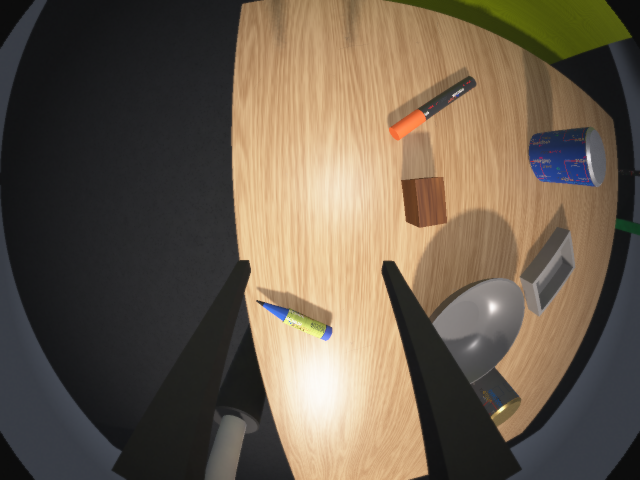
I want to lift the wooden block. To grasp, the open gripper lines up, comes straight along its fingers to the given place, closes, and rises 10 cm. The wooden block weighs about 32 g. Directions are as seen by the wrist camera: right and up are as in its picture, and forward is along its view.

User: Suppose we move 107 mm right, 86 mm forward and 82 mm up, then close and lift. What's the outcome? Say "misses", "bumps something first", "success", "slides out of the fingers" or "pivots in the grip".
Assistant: misses
